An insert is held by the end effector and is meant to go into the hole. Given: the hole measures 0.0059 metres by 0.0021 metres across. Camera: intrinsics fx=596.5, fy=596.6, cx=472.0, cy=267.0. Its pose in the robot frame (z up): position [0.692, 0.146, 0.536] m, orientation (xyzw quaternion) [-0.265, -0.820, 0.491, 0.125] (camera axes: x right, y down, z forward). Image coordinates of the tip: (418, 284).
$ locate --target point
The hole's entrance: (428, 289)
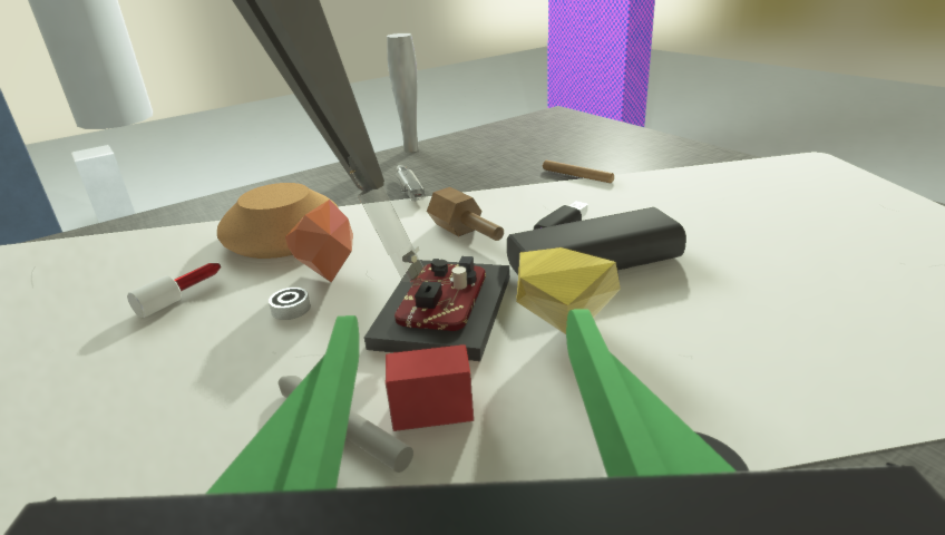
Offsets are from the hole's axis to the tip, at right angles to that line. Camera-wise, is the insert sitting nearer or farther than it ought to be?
farther

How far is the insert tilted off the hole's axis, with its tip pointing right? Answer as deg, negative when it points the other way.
19

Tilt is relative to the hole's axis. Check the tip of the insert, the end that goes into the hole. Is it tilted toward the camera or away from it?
Toward the camera

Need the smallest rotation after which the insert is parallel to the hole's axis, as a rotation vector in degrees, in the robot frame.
[-15, -14, 0]

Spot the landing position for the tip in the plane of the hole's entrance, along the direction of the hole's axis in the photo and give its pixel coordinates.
(418, 286)

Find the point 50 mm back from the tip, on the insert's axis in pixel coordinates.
(366, 182)

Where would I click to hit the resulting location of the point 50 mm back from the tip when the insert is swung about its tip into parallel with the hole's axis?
(405, 176)

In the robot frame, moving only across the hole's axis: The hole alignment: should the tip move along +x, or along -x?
-x

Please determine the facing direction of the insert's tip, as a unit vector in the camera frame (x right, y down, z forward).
[0.39, 0.84, 0.38]

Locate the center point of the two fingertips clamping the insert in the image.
(372, 188)

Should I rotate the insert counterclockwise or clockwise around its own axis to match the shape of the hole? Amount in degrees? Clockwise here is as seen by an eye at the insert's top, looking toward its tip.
Unclear from this view: probably between 16 deg counterclockwise and 58 deg counterclockwise. A closer look or another angle would help.

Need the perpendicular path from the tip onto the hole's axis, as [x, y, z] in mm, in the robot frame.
[-2.1, 4.9, 0.0]

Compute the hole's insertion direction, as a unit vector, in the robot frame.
[0.00, 0.00, -1.00]

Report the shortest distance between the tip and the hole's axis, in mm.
5.3 mm

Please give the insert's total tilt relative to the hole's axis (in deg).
20 deg
